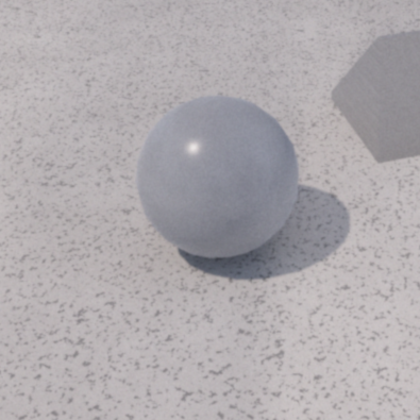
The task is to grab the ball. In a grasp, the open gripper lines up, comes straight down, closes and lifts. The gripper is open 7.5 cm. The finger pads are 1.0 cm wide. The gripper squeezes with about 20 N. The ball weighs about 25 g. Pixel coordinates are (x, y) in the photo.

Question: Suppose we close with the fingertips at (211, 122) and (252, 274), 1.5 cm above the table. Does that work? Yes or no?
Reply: Yes
